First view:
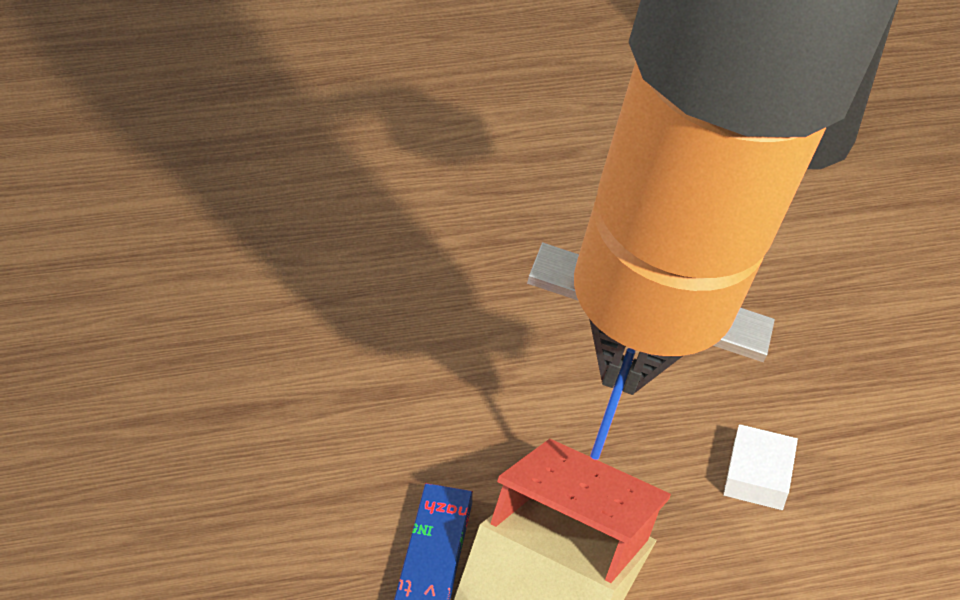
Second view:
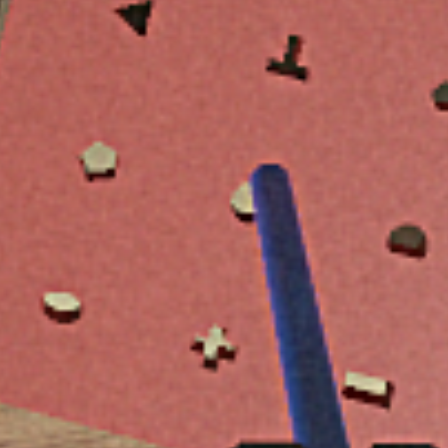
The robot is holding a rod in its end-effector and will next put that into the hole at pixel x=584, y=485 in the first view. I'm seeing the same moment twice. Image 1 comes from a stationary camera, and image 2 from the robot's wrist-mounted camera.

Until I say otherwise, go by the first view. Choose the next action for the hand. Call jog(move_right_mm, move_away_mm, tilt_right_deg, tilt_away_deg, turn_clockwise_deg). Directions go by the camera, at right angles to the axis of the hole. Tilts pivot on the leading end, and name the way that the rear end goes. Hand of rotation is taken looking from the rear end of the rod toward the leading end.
jog(-0.1, -7.4, 0, 12, 0)
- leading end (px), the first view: [594, 456]
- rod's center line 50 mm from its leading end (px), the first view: [625, 368]
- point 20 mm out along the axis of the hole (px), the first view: [597, 447]
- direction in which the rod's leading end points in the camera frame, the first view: [-0.23, 0.85, 0.48]
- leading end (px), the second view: [269, 181]
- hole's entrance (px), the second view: [252, 203]
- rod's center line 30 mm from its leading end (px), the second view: [312, 397]
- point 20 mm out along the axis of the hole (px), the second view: [276, 288]
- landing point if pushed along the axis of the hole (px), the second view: [256, 138]
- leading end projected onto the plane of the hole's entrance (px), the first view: [586, 479]
